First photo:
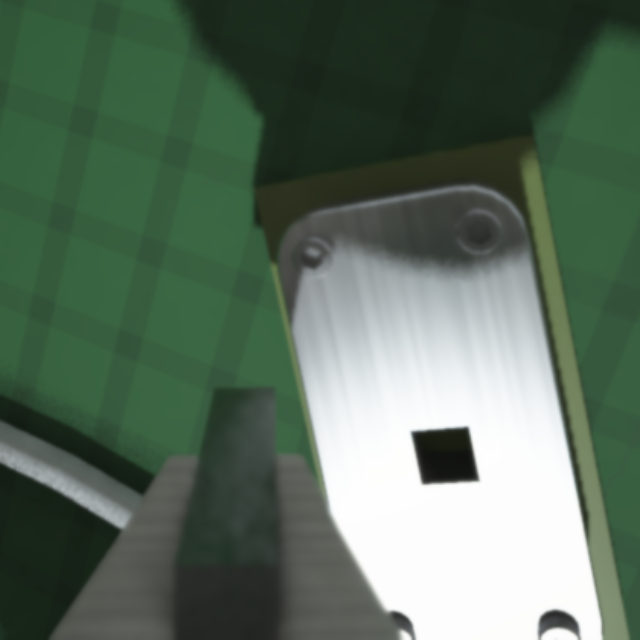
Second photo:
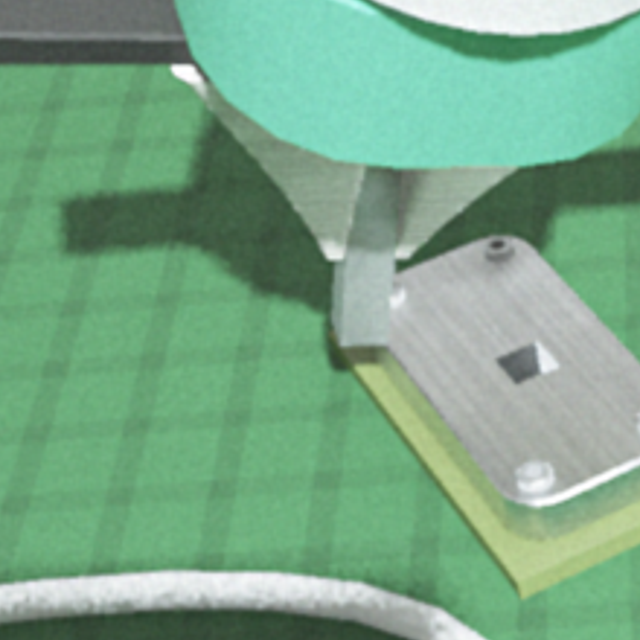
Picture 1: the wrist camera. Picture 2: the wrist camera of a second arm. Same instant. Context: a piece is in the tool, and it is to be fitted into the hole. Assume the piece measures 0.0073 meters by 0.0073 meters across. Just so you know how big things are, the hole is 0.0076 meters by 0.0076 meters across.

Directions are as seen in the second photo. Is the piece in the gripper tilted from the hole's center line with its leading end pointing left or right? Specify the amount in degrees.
Left, 15 deg
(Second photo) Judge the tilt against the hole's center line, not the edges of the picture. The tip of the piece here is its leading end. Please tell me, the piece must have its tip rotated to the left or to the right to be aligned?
To the right.
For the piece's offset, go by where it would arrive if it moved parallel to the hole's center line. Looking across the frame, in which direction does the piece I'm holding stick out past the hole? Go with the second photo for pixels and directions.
To the left.
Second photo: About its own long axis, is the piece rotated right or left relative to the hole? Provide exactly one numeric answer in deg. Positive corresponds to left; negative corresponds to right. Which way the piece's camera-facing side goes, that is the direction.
12
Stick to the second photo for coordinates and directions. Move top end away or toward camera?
toward
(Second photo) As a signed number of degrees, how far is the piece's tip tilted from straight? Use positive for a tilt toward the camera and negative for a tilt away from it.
+5°
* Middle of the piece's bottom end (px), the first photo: [245, 417]
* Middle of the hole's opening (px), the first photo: [444, 456]
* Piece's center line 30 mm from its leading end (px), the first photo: [226, 605]
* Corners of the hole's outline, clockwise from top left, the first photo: [408, 429], [469, 425], [481, 482], [420, 486]
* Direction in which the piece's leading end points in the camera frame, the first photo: [-0.02, -0.06, 1.00]
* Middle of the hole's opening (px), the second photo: [526, 362]
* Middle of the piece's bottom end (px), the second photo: [359, 331]
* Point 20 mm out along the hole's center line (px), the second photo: [507, 260]
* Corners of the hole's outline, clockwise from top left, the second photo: [493, 359], [536, 340], [558, 366], [515, 385]
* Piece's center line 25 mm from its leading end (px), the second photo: [369, 186]
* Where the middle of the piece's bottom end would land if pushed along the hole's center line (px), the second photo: [371, 375]
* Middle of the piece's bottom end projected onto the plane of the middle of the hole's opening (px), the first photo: [265, 384]
